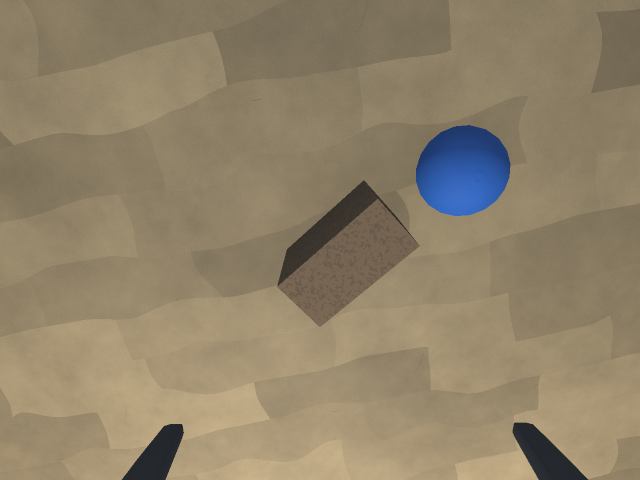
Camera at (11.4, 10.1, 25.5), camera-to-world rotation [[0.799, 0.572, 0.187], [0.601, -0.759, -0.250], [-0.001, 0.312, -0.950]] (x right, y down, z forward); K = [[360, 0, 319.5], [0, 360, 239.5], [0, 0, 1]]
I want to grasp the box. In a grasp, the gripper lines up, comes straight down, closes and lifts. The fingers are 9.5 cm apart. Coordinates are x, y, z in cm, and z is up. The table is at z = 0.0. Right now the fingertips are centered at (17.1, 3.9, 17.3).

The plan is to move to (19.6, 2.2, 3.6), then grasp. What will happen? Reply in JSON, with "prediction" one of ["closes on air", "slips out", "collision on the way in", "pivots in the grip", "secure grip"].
{"prediction": "slips out"}

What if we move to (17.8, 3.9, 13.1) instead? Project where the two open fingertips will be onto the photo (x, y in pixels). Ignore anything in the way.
(235, 352) and (471, 351)

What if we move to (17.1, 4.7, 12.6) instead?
(235, 322) and (468, 321)
